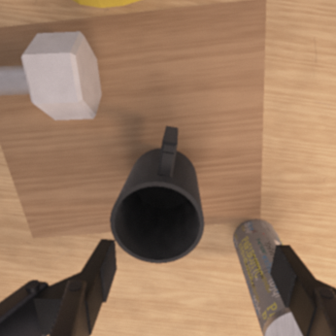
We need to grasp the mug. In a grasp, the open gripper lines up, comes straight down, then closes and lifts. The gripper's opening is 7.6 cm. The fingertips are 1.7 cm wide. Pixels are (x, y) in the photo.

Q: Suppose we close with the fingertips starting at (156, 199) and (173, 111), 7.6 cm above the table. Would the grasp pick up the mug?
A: Yes
